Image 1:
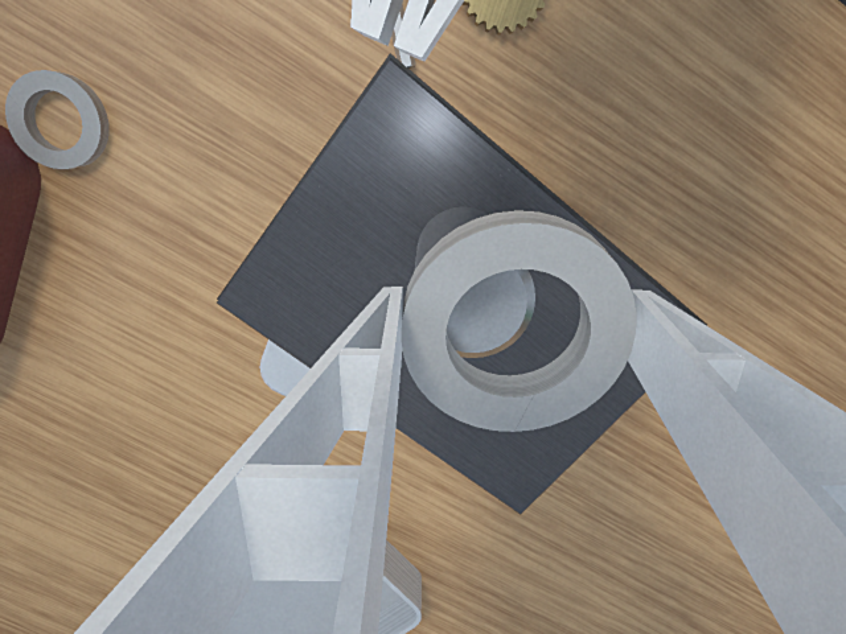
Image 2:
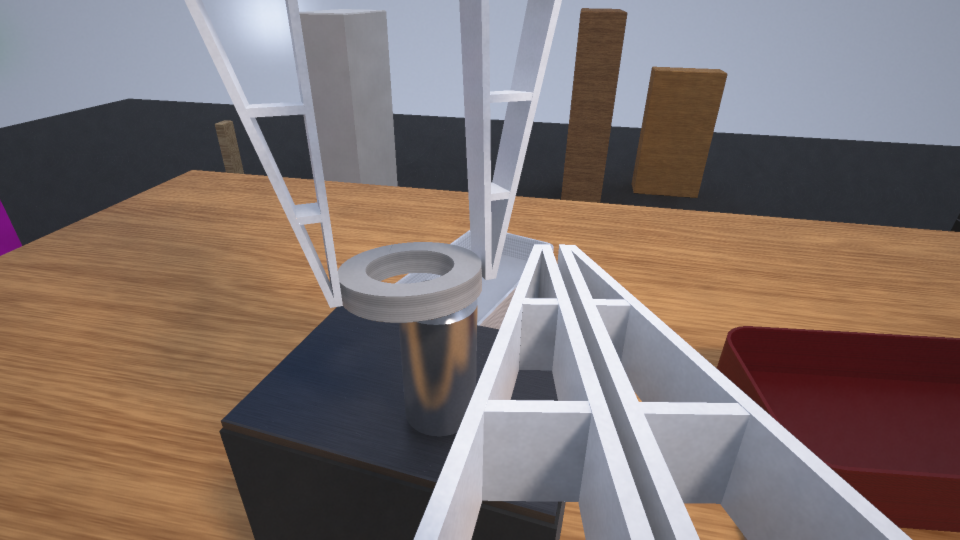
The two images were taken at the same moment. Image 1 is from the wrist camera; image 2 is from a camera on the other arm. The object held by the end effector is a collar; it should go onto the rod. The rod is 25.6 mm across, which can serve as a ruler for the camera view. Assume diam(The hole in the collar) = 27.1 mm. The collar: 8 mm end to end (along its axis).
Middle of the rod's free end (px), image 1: (473, 303)
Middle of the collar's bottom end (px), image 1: (512, 317)
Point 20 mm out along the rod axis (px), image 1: (482, 339)
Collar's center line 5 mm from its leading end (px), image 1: (515, 329)
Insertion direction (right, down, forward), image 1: [0.01, -0.33, 0.95]
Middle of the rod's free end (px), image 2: (437, 296)
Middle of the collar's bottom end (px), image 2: (412, 289)
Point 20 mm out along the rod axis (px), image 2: (436, 239)
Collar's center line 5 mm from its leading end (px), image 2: (411, 275)
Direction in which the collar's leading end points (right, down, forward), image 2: [0.03, 0.92, 0.38]
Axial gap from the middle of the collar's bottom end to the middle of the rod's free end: 3 mm
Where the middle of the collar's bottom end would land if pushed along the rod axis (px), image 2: (412, 297)
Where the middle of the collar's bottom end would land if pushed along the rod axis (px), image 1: (510, 313)
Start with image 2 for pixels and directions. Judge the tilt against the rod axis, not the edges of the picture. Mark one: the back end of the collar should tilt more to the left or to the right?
right
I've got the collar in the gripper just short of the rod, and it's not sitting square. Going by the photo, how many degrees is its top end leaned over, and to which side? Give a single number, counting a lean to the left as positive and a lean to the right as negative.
2°
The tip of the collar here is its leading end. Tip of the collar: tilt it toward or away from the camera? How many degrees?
Away, 7°
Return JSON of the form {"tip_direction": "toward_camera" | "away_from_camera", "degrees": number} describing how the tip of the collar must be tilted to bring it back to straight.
{"tip_direction": "away_from_camera", "degrees": 7}
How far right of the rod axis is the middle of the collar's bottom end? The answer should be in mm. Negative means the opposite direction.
-8
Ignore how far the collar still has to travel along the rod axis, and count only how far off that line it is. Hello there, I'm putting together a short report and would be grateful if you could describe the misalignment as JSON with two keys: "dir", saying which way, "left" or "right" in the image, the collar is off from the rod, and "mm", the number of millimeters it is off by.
{"dir": "left", "mm": 8}
